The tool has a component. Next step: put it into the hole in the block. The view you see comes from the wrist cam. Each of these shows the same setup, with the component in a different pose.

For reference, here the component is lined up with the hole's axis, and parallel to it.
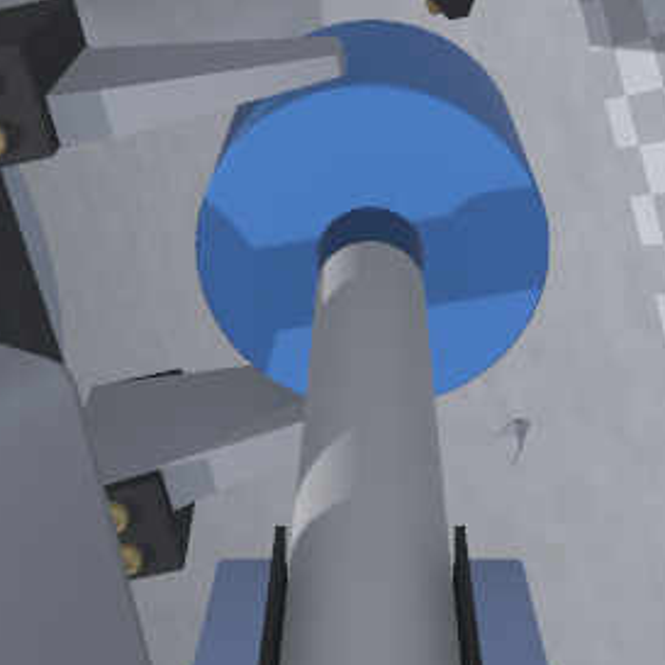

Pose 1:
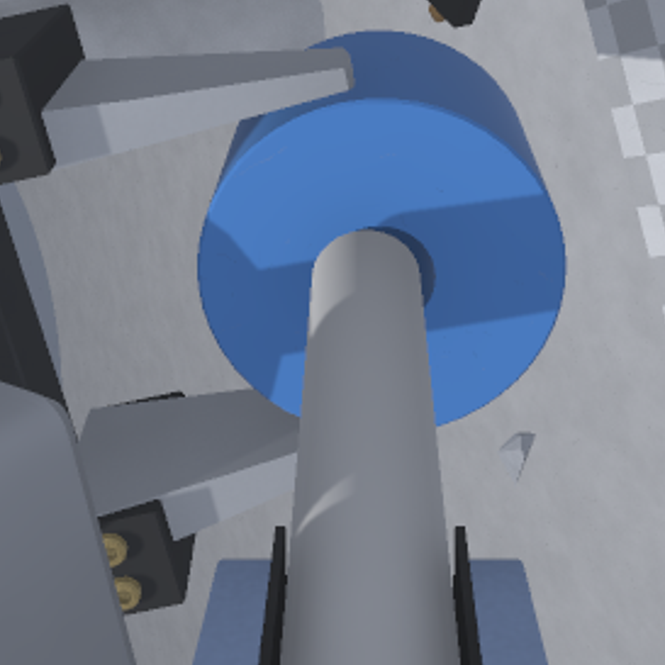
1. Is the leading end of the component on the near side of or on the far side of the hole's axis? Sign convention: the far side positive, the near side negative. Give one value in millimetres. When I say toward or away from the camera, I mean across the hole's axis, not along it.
-1.8
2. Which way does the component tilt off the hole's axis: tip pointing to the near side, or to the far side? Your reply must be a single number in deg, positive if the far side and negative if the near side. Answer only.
-2
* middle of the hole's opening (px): (379, 277)

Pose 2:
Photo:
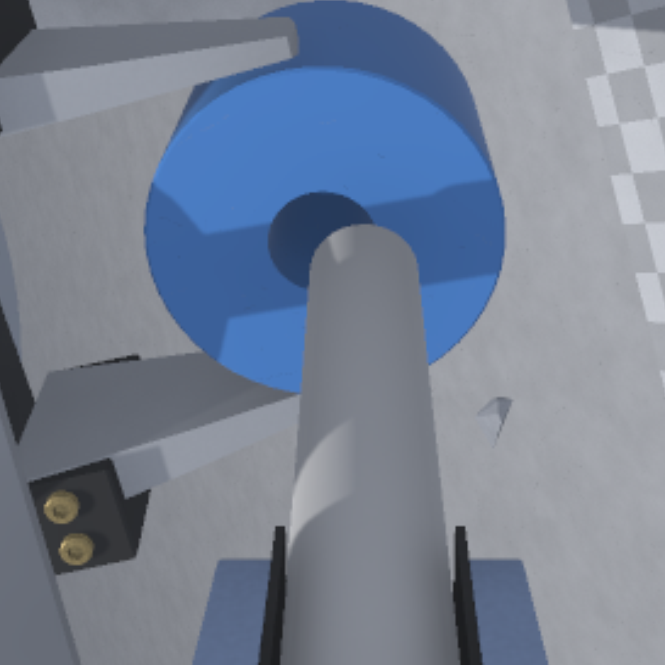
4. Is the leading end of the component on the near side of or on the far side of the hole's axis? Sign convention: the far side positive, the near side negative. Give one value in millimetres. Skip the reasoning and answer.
+0.3
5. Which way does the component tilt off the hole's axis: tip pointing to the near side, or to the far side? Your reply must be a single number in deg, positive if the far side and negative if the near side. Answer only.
-2
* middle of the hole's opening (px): (322, 242)

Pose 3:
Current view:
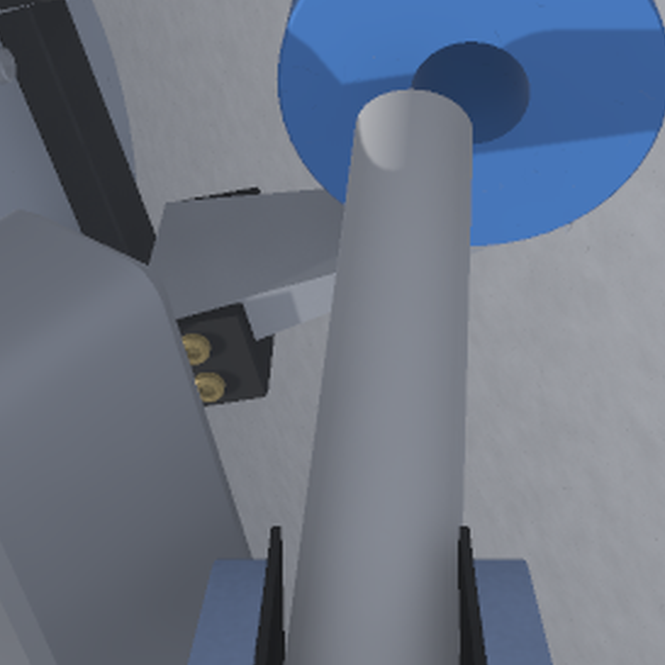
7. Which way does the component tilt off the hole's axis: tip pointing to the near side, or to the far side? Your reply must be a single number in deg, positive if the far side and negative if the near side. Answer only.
-13
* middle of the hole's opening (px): (469, 94)

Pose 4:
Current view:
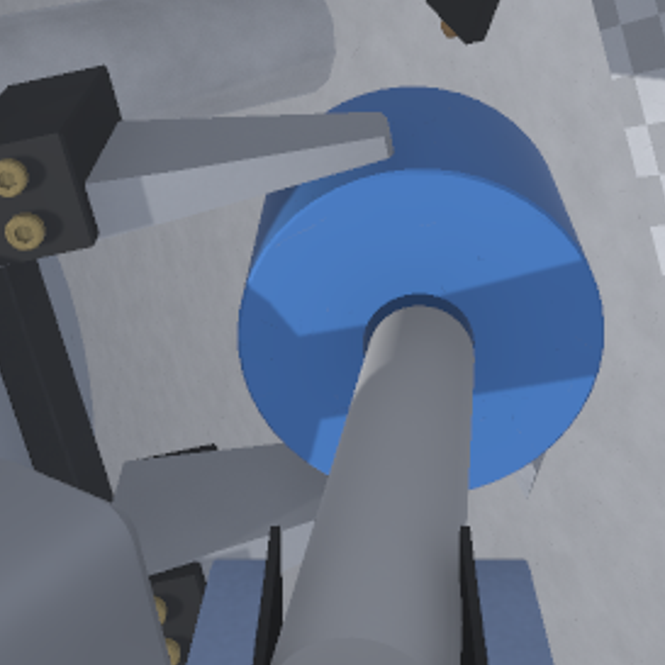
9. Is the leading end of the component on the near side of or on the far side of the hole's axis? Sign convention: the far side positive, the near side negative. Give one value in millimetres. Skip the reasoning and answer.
+0.5
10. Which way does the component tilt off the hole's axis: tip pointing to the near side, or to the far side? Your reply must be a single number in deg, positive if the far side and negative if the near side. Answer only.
+10
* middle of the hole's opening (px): (418, 344)

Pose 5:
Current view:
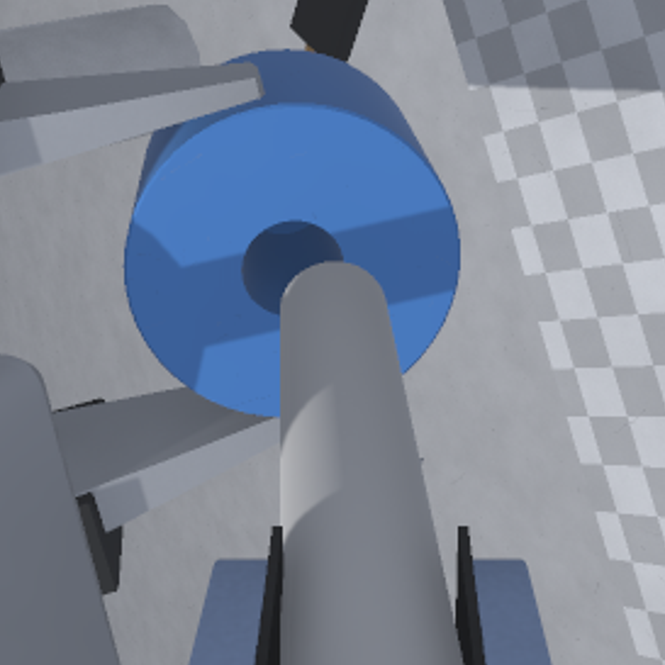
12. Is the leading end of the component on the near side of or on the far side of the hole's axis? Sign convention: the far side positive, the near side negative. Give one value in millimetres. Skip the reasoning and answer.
-0.9
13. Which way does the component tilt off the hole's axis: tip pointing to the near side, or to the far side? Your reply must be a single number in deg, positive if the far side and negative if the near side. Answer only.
0
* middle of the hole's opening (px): (293, 269)

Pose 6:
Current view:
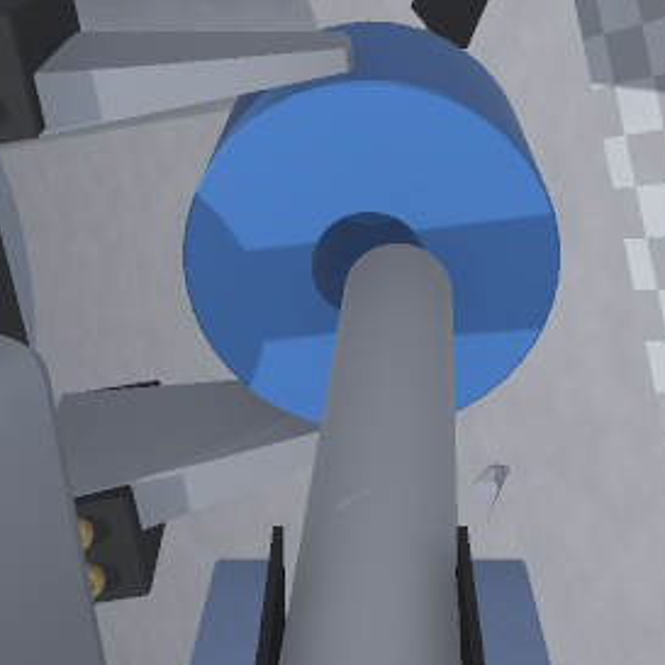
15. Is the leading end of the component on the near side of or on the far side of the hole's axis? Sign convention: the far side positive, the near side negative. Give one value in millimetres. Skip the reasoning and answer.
+3.9
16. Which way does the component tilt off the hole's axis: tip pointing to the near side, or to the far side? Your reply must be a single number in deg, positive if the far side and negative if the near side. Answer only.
-2
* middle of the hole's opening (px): (368, 265)
